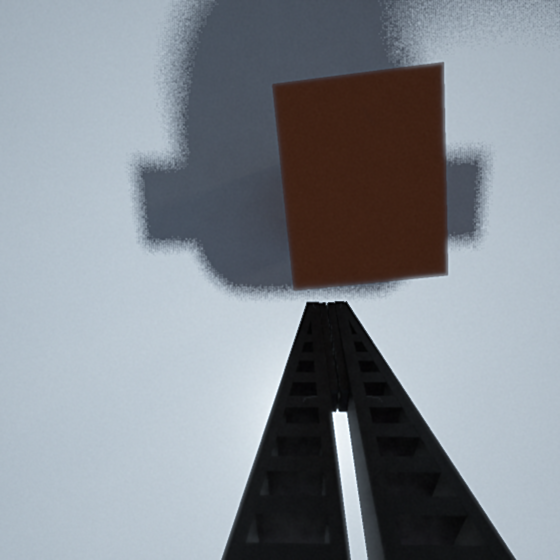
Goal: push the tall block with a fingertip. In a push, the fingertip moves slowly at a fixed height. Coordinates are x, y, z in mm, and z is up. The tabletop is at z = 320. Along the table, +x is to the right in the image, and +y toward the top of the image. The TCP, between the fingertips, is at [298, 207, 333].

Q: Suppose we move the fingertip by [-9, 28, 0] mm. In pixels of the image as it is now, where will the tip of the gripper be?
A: [297, 217]

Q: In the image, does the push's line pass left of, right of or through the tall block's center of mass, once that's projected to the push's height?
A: Left of it

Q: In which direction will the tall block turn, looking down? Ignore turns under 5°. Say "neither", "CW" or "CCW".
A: CW
